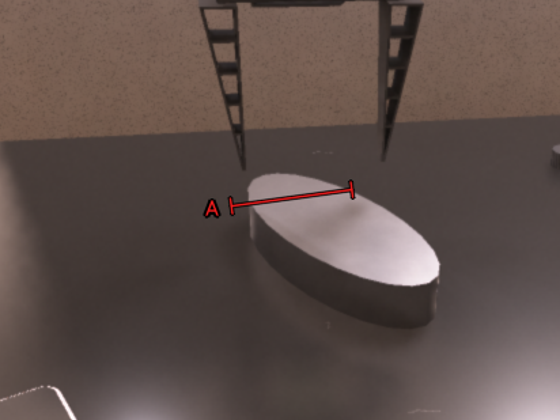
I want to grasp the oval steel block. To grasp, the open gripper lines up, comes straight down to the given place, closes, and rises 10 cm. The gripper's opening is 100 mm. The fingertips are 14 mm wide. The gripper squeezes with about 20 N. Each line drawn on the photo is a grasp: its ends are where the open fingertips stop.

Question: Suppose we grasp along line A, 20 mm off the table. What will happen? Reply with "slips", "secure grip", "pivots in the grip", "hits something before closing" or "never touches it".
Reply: slips
